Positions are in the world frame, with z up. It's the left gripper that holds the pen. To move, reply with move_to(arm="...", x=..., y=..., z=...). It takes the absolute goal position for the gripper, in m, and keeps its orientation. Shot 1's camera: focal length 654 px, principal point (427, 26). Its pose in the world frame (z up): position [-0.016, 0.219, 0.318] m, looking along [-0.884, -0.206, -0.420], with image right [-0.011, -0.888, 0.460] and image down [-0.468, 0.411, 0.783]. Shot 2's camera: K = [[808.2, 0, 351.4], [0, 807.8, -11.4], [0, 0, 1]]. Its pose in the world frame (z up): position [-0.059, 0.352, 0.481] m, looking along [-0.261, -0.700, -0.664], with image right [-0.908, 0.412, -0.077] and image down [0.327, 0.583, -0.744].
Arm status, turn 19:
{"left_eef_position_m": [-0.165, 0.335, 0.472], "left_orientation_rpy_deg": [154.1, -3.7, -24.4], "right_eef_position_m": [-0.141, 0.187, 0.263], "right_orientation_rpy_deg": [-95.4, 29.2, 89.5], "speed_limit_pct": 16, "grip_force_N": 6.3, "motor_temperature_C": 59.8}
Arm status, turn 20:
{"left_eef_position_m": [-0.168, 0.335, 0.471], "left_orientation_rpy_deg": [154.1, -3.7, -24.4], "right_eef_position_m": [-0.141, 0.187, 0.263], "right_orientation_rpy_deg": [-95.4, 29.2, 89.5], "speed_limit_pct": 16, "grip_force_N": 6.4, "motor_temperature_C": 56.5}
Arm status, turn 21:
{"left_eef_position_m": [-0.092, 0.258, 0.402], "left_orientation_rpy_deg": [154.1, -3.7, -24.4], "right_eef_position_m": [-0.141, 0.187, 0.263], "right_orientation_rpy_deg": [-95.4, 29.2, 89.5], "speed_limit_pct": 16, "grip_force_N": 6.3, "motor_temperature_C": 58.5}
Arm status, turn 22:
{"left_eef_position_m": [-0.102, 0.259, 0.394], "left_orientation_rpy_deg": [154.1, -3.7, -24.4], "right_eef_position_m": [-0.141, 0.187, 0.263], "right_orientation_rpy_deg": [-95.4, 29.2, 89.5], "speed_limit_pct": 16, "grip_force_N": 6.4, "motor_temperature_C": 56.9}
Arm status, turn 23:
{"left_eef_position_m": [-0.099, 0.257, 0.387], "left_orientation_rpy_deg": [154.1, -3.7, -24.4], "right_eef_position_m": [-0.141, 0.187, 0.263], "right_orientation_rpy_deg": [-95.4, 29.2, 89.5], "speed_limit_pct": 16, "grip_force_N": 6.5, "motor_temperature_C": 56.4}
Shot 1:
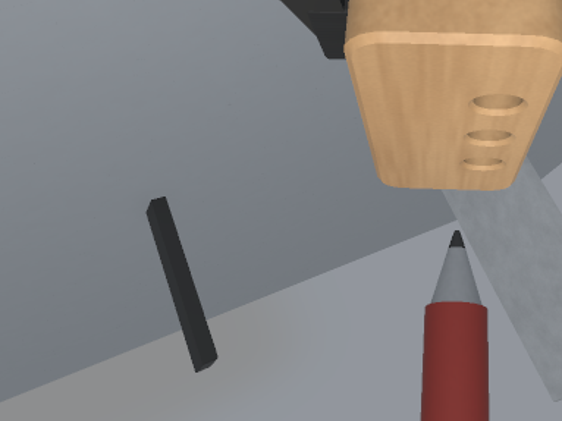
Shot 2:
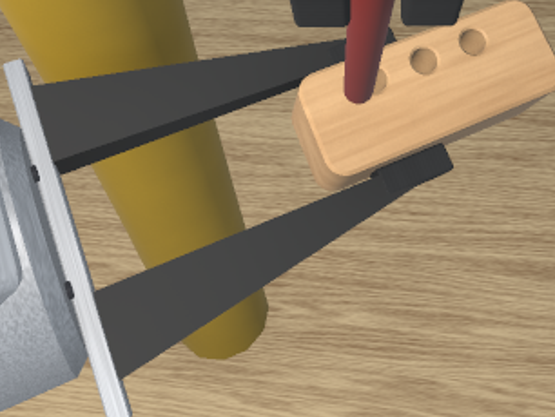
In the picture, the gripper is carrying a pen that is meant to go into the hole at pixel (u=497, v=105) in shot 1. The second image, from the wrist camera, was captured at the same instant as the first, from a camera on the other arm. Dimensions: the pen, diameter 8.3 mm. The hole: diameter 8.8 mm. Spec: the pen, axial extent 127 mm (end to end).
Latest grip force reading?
6.5 N
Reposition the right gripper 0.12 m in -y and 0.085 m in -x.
move_to(arm="right", x=-0.226, y=0.067, z=0.263)
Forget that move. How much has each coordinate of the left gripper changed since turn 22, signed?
[0.003, -0.002, -0.007]
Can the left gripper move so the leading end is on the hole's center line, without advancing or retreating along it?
move_to(arm="left", x=-0.112, y=0.251, z=0.391)
